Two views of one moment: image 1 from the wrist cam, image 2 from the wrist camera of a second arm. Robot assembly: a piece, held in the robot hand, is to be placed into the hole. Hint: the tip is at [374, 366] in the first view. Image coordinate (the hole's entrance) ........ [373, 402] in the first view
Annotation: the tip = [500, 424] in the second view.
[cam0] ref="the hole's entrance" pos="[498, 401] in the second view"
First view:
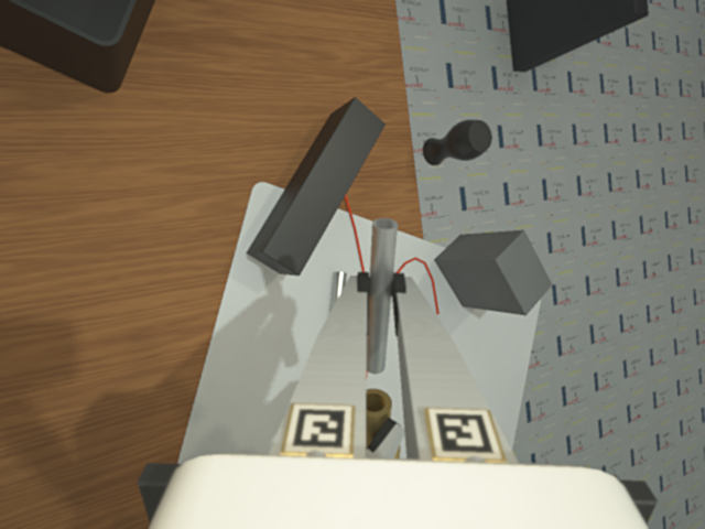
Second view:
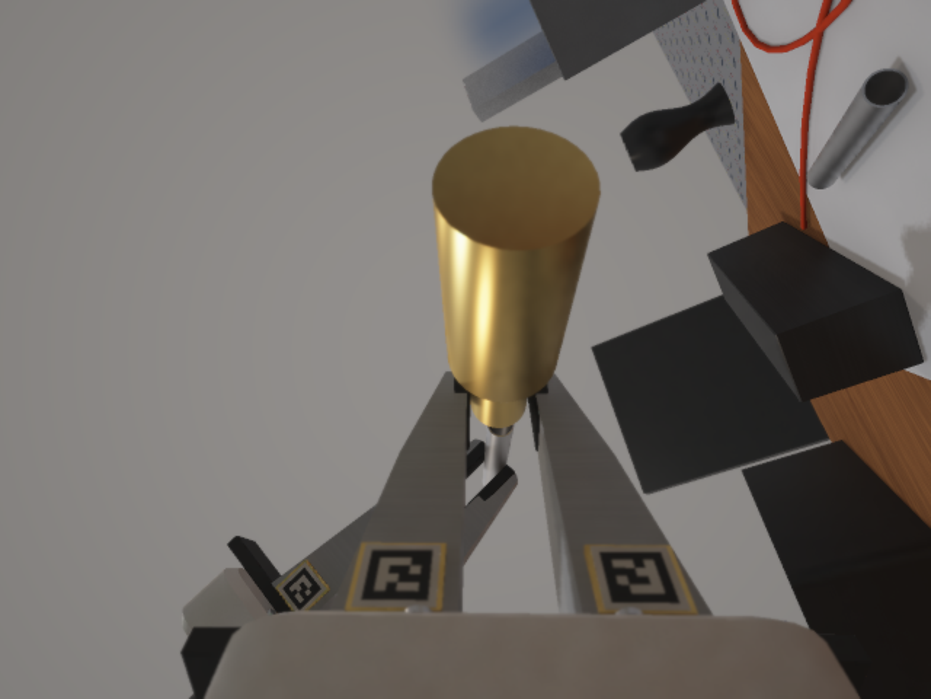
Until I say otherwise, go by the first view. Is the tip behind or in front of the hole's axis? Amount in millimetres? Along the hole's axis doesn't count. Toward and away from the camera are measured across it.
behind, 2.1 mm

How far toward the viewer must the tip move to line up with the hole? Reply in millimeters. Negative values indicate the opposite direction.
2.1

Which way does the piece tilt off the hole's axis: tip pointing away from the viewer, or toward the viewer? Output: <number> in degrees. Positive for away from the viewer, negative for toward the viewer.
0

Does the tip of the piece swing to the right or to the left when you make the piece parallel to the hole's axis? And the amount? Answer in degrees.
right, 1 deg
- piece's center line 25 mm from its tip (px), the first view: [377, 329]
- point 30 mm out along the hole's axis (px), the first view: [375, 361]
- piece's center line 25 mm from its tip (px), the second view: [497, 444]
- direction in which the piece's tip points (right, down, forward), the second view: [0.00, -0.47, -0.88]
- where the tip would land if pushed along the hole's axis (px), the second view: [503, 398]
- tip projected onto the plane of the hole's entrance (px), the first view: [373, 399]

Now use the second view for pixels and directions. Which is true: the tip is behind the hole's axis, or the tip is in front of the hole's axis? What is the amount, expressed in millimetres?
behind, 1.5 mm
